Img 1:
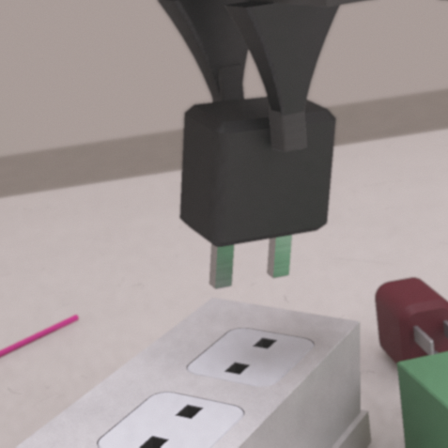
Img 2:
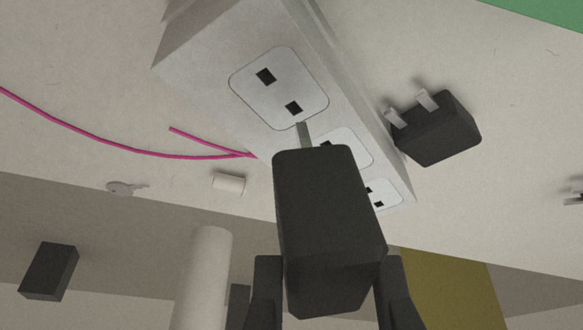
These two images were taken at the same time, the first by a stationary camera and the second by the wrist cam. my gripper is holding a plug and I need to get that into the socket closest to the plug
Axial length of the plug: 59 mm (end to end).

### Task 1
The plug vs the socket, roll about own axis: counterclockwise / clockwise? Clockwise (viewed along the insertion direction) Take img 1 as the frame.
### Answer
clockwise

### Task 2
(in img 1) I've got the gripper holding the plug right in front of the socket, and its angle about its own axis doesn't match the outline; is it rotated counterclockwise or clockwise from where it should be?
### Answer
It's rotated 33° clockwise from where it should be.

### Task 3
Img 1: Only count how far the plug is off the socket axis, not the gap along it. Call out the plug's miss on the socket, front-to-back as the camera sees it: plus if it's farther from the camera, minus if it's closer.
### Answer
-7.5 mm

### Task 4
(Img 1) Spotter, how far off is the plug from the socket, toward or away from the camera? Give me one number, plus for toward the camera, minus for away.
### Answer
+7.5 mm

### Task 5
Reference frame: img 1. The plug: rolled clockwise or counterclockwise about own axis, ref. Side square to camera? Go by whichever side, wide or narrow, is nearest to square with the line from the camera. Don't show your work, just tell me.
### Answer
counterclockwise

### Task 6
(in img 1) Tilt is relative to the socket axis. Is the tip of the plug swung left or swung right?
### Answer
It's swung left.

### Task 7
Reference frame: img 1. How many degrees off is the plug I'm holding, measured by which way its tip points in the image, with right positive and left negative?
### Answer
-5°

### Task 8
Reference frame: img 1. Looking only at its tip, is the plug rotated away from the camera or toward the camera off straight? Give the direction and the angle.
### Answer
Away from the camera, 3°

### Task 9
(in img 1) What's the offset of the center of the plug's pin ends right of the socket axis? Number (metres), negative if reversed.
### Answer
0.0002
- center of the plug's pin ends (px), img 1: (249, 280)
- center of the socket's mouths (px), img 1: (251, 355)
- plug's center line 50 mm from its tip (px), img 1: (258, 135)
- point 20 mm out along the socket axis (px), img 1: (249, 300)
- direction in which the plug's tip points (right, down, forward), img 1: [-0.04, 0.95, 0.32]
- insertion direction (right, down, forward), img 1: [0.05, 0.96, 0.27]
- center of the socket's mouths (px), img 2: (280, 93)
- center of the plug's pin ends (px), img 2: (299, 147)
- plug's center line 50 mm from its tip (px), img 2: (326, 263)
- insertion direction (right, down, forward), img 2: [-0.06, -0.78, 0.62]
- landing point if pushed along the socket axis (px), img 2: (295, 99)
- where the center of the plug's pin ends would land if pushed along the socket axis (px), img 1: (252, 364)

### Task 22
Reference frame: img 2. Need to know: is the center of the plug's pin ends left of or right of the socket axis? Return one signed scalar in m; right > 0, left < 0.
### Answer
0.0064

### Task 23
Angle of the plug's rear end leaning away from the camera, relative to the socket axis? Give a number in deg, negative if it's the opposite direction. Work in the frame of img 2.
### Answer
-3
